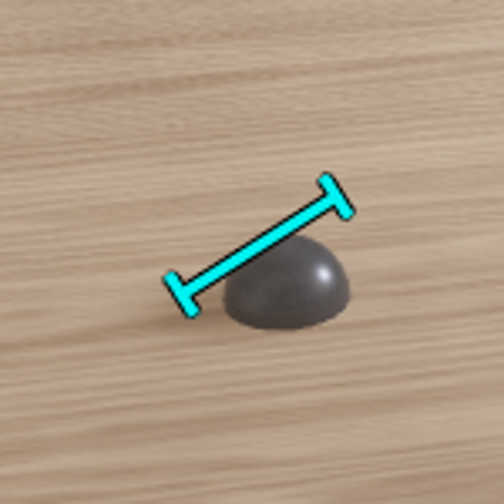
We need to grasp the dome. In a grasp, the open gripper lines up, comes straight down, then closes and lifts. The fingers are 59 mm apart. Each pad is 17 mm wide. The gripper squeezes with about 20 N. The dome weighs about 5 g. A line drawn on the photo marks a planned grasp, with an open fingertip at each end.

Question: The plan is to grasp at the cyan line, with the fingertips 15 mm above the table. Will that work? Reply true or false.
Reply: false
